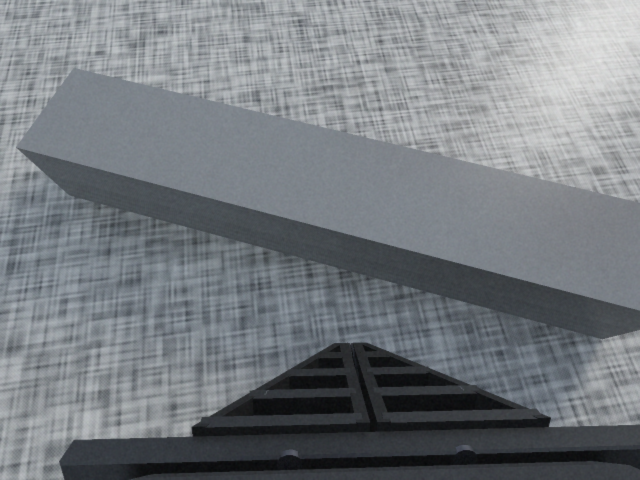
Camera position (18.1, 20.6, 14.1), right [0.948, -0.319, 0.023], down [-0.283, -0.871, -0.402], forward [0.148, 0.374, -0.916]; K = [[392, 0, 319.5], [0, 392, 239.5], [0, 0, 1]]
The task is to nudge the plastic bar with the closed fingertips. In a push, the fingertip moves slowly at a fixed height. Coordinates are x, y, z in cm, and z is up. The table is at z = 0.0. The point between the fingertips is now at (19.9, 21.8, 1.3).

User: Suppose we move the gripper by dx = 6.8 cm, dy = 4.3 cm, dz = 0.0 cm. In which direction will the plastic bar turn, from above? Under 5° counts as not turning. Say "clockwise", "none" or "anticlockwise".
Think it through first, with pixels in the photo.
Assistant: The push goes from (350, 352) to (475, 185).
In the photo, it goes mostly up.
The center of mass is at (334, 201). Projected to the push's height, it's at (333, 205).
The push's line passes right of the center of mass.
Pushing up, right of the center of mass, turns it counterclockwise.
Answer: anticlockwise
